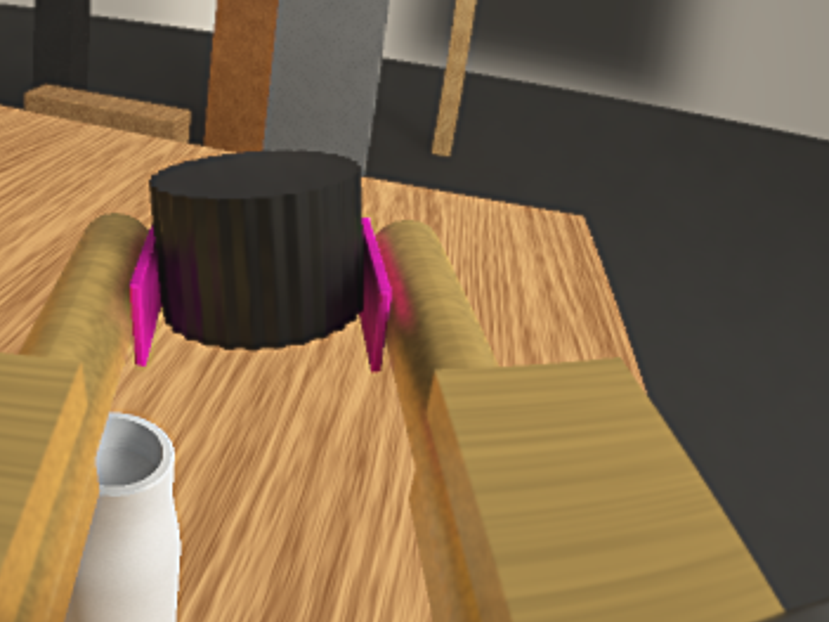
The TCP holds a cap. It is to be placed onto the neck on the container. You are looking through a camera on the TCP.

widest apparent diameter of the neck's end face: 118 px
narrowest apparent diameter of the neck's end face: 79 px
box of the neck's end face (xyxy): [53, 412, 171, 492]
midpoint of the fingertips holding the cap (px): (261, 252)
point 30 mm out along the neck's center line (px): (112, 339)
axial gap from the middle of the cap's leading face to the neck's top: 47.3 mm
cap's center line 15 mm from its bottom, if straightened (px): (273, 225)
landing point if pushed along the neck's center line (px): (238, 494)
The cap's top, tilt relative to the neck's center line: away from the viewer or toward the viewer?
away
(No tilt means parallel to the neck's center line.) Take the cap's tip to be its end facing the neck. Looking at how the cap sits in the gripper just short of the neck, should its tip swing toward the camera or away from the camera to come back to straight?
Its tip should swing 9° away from the camera.
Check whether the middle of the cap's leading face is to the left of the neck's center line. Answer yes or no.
no
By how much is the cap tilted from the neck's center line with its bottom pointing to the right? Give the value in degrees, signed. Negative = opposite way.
9
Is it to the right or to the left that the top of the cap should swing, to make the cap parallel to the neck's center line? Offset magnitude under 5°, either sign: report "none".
right
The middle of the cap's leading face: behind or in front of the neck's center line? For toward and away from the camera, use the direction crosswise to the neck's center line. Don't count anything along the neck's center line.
in front
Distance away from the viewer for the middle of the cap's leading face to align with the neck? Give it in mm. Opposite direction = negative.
10.8
